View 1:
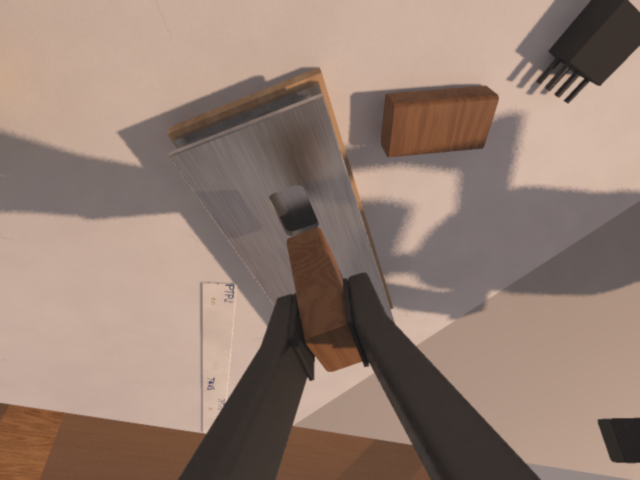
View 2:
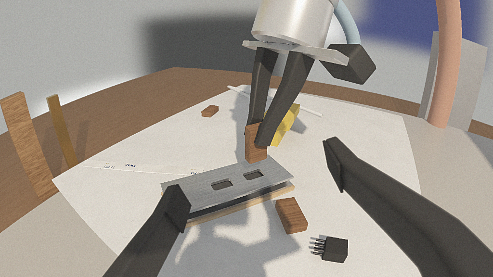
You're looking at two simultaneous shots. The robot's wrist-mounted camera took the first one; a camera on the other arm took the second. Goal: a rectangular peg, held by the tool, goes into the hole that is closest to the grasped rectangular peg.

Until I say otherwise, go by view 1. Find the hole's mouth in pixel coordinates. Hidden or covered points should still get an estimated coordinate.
[294, 212]
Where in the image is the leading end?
[312, 253]
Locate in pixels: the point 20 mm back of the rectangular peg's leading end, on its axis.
[326, 305]
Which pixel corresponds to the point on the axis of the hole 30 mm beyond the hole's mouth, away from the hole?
[303, 275]
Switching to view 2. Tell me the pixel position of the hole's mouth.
[253, 174]
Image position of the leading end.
[255, 158]
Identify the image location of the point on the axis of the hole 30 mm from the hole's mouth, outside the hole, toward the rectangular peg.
[254, 148]
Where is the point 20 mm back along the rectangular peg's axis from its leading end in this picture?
[256, 140]
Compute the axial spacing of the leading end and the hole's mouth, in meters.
0.022
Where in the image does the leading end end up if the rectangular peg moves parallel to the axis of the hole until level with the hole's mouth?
[255, 176]
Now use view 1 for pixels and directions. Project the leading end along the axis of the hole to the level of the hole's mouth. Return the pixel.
[305, 210]
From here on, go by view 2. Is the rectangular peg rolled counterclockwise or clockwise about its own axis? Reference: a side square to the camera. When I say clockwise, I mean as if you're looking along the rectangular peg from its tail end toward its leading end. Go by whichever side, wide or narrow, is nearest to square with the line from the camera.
Counterclockwise
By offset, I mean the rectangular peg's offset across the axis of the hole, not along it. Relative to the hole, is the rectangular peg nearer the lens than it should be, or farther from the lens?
Nearer
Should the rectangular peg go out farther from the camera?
Yes
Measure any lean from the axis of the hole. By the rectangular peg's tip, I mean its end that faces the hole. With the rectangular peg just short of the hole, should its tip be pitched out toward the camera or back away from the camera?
Out toward the camera
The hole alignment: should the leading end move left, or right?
Left
